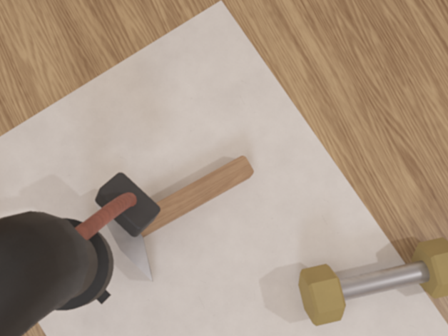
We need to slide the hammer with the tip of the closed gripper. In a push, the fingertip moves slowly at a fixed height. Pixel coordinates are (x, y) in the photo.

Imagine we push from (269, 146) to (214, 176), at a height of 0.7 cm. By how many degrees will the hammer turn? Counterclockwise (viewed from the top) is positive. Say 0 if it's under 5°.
0
